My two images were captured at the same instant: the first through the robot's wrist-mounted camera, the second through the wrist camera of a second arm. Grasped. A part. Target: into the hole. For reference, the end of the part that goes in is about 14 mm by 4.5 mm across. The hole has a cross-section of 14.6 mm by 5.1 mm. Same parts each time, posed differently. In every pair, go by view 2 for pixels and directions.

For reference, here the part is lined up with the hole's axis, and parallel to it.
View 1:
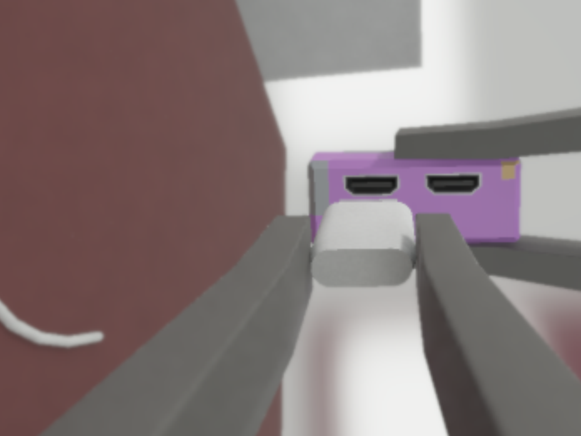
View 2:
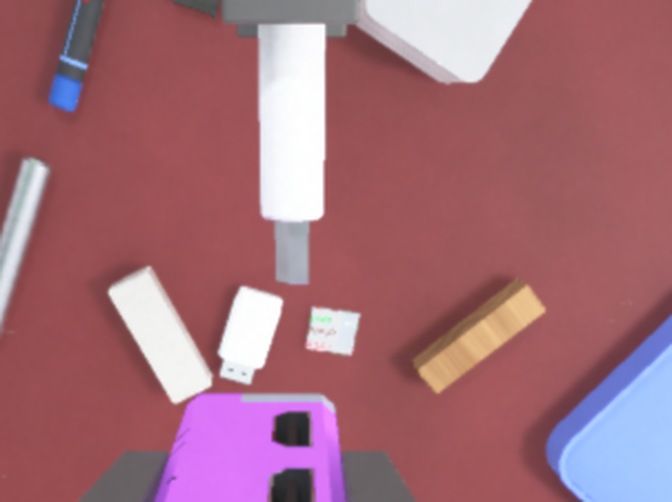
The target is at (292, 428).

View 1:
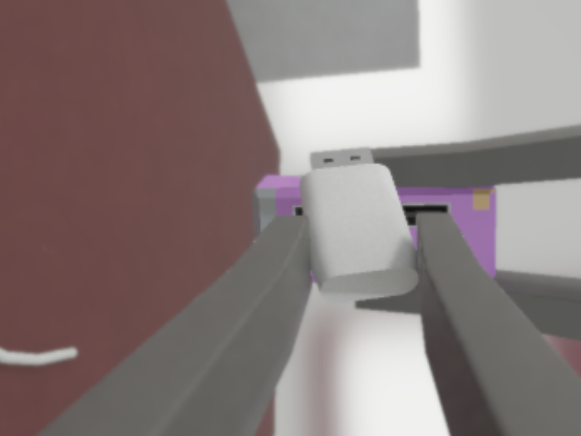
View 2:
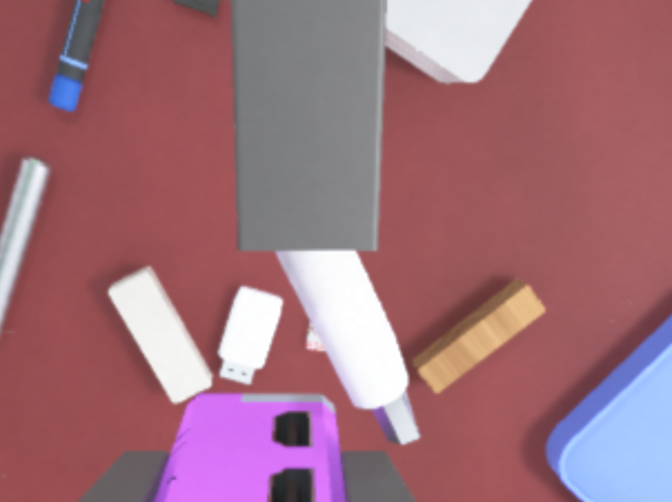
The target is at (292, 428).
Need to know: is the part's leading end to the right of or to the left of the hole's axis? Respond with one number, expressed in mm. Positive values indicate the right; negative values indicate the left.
15.8
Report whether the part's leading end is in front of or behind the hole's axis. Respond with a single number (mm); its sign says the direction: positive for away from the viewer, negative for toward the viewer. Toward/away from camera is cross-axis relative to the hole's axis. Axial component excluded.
-3.3

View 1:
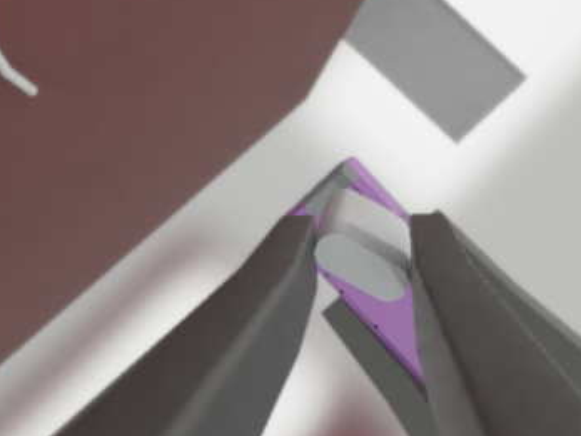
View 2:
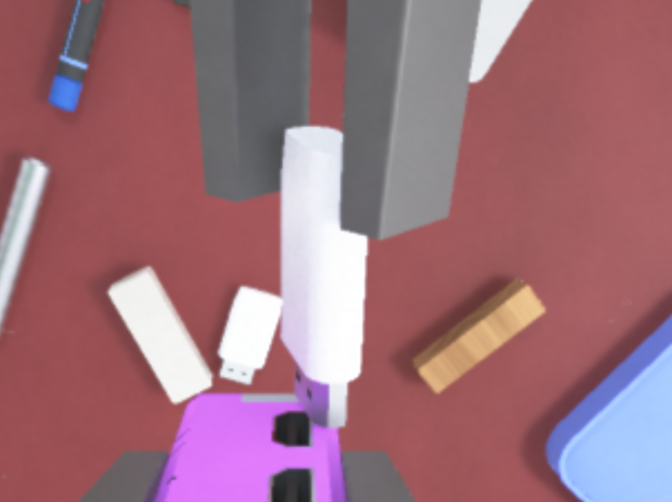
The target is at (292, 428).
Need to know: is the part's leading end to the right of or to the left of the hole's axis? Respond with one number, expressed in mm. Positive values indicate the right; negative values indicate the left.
3.8
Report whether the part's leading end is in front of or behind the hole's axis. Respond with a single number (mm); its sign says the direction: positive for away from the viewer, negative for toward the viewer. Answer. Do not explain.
4.9
